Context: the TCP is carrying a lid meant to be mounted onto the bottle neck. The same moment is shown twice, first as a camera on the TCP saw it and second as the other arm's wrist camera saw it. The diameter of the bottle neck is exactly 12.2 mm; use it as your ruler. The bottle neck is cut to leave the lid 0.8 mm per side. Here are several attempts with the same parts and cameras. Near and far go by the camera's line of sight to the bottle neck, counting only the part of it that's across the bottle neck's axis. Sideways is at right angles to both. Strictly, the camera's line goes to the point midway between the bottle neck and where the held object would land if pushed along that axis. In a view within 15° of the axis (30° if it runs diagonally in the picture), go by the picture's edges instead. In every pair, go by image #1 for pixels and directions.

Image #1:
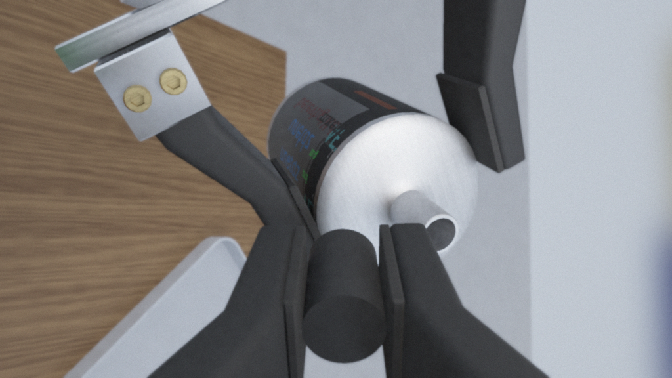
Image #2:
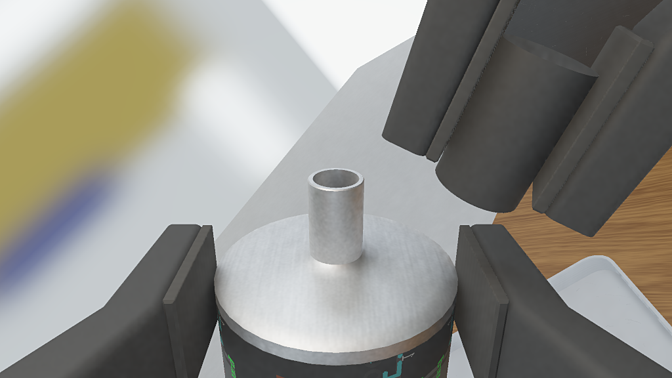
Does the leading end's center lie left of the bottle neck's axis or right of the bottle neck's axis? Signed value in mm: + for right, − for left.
-22

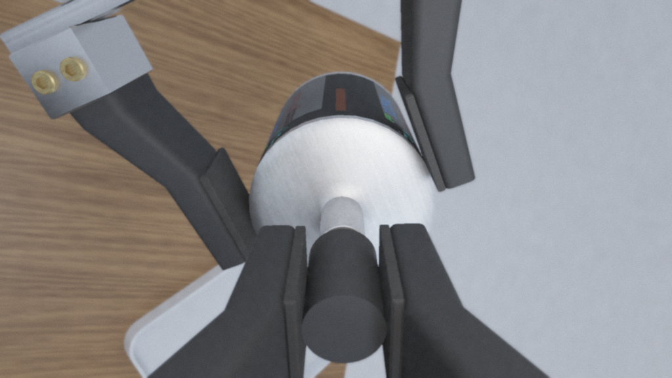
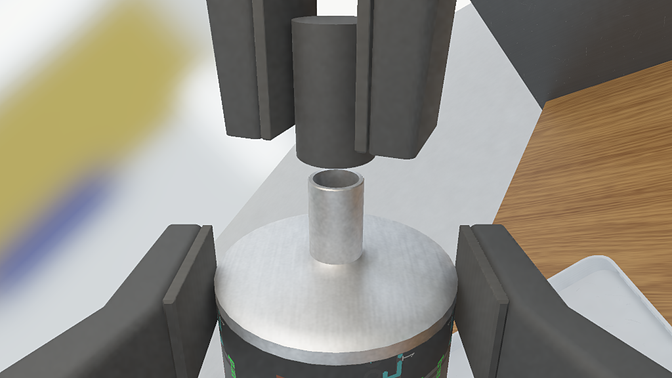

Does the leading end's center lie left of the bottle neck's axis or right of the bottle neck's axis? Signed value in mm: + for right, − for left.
0

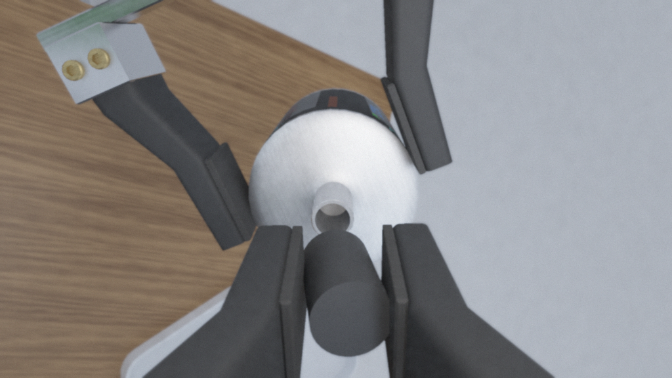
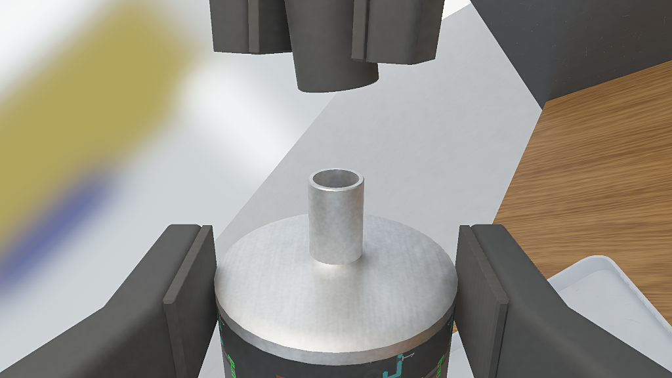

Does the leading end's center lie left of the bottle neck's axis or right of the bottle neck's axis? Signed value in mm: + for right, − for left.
1
